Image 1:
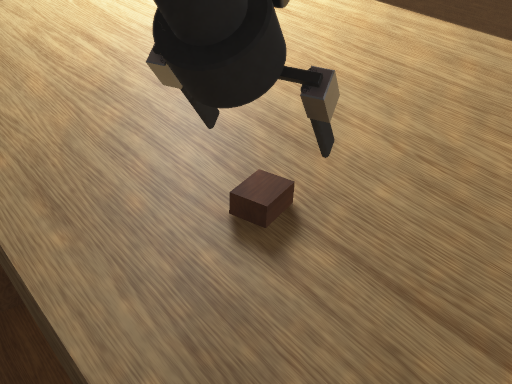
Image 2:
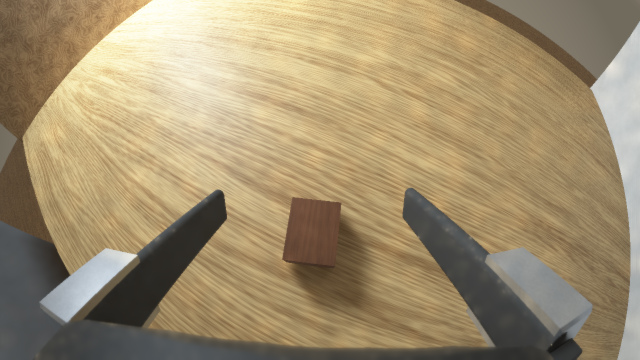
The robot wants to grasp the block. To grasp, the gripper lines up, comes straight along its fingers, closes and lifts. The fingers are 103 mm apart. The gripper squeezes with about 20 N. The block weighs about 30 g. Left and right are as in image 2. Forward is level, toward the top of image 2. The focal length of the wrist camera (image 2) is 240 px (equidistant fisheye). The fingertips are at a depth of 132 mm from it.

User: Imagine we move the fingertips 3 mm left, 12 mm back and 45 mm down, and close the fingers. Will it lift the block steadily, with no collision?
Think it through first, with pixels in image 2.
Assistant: Open fingertips: (242, 241) and (382, 240)
Their height above the table: 36 mm
Way in: clear.
Between the pads: nothing. They close 7 mm short of it.
Answer: No

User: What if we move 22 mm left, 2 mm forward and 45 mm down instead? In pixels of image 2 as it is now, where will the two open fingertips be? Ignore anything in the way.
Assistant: (221, 221) and (355, 222)

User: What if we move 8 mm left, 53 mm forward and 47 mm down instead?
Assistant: (245, 164) and (367, 163)

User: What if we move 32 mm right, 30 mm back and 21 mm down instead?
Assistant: (281, 264) and (441, 256)

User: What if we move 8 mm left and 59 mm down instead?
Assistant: (242, 229) and (370, 229)
